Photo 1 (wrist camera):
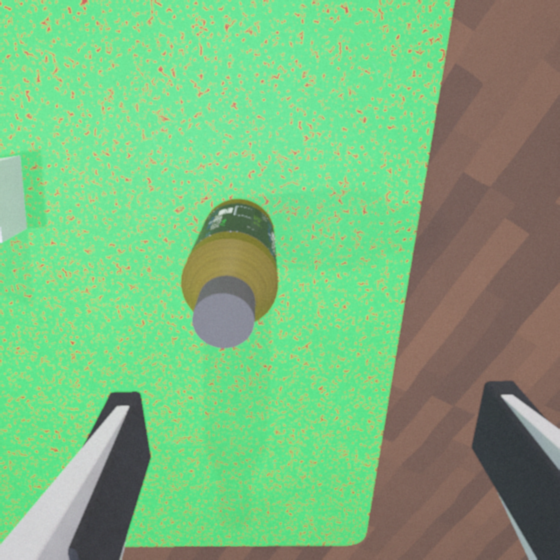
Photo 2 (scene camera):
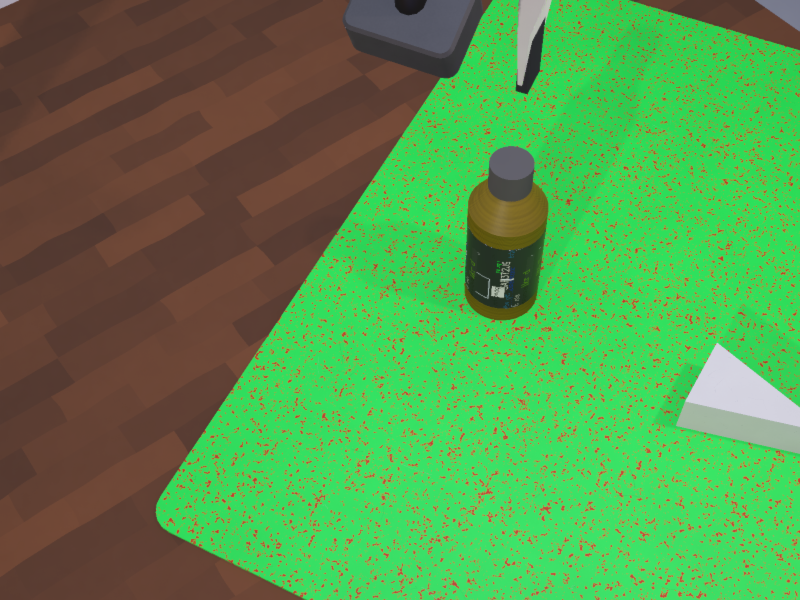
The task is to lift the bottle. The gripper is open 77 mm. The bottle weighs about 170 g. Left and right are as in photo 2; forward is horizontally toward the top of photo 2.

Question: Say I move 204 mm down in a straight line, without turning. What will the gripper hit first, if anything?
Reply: The bottle
